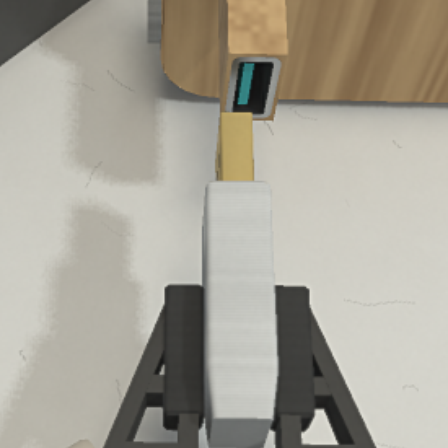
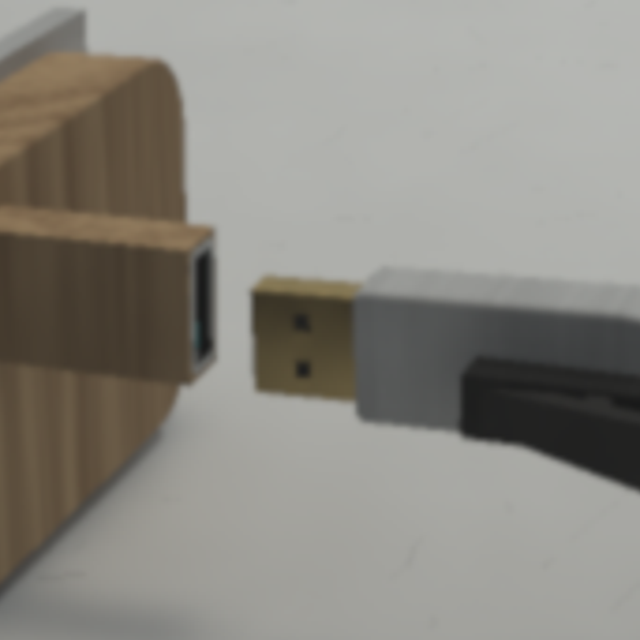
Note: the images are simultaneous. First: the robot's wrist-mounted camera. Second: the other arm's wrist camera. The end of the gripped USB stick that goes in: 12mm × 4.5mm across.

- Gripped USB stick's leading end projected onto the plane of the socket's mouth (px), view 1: (232, 93)
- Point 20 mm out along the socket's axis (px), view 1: (255, 208)

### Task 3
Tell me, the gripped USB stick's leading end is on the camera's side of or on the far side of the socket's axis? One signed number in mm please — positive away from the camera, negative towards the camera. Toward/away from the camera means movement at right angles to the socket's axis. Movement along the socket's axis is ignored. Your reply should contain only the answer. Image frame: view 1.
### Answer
+1

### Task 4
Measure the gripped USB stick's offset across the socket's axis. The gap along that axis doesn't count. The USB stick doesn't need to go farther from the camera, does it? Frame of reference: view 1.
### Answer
No, it doesn't.
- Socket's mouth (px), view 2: (202, 306)
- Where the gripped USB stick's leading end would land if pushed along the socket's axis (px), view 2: (193, 326)
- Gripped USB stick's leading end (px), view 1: (233, 136)

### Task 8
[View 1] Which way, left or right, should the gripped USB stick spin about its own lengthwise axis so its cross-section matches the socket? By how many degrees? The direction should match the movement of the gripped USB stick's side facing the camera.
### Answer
Right, 1°
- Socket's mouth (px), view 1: (252, 88)
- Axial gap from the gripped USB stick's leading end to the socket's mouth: 7 mm

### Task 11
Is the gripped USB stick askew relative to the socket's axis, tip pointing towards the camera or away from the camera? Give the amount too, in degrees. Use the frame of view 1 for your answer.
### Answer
Away, 2°
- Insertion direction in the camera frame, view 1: [0.02, -0.92, 0.40]

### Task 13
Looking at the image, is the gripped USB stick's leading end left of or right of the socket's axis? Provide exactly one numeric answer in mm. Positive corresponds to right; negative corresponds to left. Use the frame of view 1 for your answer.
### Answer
-3

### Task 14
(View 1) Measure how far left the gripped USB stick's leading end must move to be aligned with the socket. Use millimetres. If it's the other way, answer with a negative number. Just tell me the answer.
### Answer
-3
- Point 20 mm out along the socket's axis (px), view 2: (380, 326)
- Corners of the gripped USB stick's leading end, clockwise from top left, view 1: (219, 110), (252, 111), (245, 160), (215, 160)
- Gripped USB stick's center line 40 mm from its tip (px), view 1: (238, 398)

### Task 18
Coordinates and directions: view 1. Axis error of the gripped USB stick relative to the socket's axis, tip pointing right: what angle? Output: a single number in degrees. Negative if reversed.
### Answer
0

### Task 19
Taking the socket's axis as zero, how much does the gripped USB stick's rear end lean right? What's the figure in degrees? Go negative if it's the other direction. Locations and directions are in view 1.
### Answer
0
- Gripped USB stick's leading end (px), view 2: (258, 334)
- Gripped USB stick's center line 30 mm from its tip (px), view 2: (539, 359)

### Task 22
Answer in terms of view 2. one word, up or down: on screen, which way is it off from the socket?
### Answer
down

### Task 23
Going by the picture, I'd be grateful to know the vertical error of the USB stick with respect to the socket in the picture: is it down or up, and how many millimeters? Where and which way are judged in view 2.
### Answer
Down, 2 mm
